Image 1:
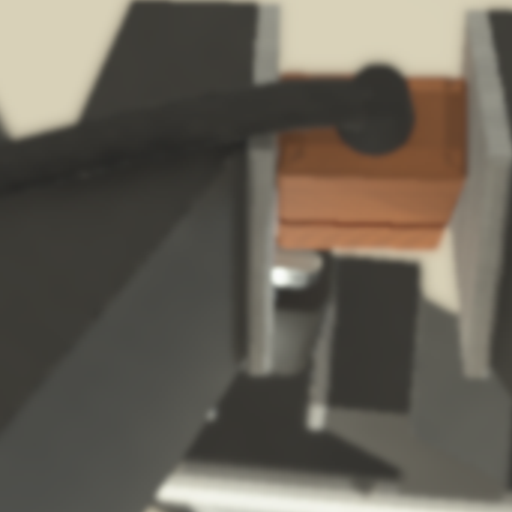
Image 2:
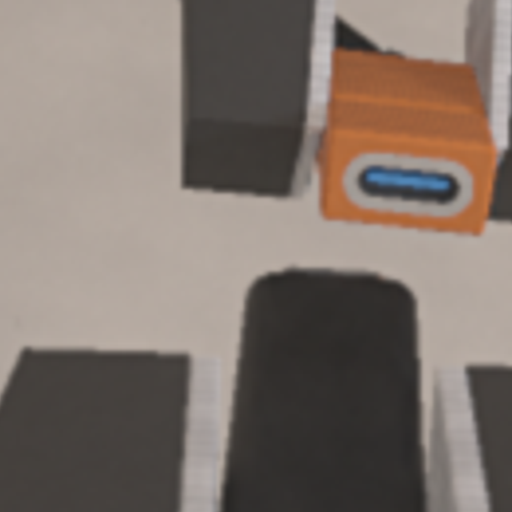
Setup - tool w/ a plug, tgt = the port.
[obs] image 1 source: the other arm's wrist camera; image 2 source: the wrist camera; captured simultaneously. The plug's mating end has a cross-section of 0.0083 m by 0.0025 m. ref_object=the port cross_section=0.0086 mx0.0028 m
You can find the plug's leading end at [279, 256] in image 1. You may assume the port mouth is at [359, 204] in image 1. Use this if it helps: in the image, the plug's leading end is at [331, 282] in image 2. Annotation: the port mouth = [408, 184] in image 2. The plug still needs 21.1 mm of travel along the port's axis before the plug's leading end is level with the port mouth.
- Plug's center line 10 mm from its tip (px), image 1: [275, 278]
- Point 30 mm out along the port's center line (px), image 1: [346, 280]
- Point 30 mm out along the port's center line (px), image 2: [433, 341]
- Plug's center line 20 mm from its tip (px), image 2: [326, 406]
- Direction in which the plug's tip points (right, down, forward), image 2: [0.07, -0.53, 0.84]
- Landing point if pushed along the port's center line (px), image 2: [324, 178]
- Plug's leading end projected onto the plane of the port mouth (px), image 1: [278, 199]

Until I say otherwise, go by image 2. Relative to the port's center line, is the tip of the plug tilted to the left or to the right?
Right

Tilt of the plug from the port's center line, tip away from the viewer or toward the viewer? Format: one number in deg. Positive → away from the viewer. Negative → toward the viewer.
1

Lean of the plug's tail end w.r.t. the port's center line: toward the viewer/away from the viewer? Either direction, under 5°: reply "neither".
neither

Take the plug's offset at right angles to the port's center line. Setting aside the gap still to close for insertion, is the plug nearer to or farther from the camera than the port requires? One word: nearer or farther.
nearer

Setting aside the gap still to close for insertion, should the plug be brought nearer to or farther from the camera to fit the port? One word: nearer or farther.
farther

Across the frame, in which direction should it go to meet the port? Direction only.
right

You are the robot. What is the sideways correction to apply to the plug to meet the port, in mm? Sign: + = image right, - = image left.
+6.8 mm

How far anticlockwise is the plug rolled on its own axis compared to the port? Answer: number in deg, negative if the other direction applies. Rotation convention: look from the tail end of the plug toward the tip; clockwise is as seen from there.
4

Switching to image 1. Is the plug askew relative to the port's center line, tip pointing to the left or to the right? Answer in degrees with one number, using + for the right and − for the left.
2

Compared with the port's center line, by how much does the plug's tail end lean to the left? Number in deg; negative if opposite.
2

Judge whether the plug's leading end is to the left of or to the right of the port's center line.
Left
